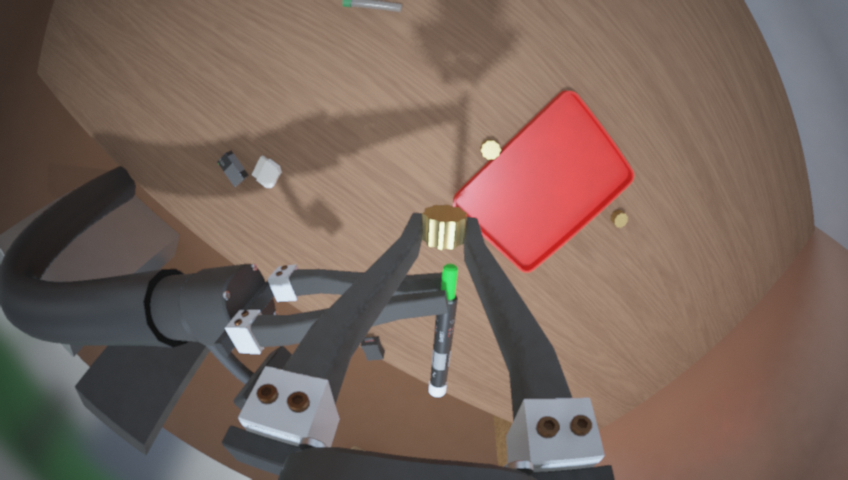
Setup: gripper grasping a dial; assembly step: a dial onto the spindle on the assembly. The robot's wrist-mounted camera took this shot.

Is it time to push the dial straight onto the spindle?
No. Tilt the dial's tail end 3° farther from the camera, pivoting on its leading end. Shift the dial 4.8 mm right. Then guide it straight on.
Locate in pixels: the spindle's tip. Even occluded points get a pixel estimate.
(450, 265)
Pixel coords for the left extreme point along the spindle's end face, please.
(445, 265)
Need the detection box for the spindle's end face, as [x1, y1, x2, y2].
[445, 263, 456, 268]
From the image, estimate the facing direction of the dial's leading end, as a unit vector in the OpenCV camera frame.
[-0.04, 0.87, 0.48]
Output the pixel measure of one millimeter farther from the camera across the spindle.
1.0
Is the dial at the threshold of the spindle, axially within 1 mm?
No
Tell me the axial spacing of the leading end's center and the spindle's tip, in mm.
14.7 mm
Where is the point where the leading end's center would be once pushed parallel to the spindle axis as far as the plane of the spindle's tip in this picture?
(441, 264)
